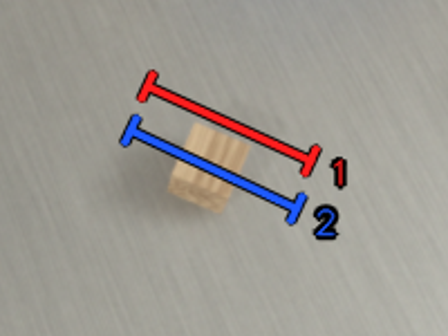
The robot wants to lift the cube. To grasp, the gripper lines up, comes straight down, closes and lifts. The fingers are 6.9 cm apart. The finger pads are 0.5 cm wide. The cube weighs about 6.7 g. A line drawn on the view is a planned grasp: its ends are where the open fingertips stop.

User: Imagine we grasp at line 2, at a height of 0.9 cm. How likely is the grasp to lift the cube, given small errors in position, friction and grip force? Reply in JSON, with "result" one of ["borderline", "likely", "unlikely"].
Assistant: {"result": "likely"}
